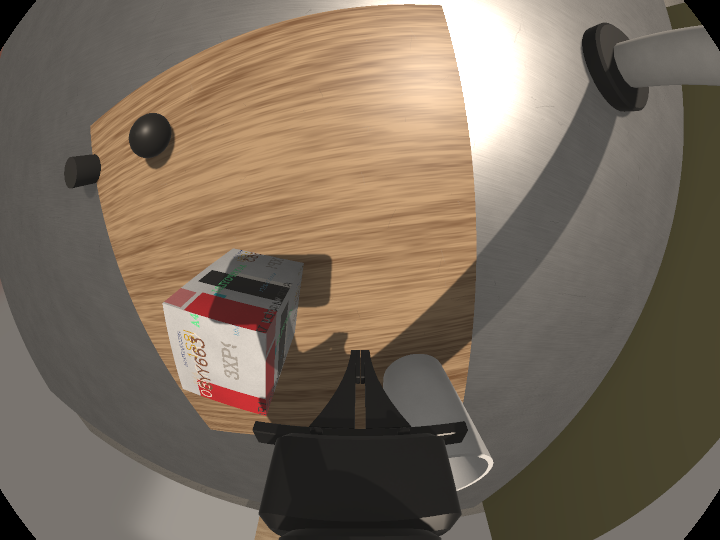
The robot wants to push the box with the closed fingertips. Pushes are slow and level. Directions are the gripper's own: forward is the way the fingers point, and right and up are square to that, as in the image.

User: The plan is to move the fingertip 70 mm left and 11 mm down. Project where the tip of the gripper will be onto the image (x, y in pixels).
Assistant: (252, 360)

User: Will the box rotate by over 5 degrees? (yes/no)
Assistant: yes

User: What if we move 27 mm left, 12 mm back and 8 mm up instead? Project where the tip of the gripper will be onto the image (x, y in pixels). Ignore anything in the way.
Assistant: (309, 354)

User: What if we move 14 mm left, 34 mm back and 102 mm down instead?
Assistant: (341, 475)

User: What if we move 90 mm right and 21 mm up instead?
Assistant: (507, 317)
